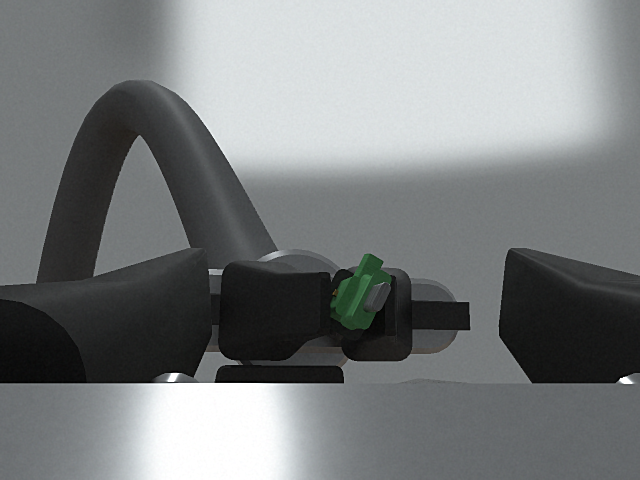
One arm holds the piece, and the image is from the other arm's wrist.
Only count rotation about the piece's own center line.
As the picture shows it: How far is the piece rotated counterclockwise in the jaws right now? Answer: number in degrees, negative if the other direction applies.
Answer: -27
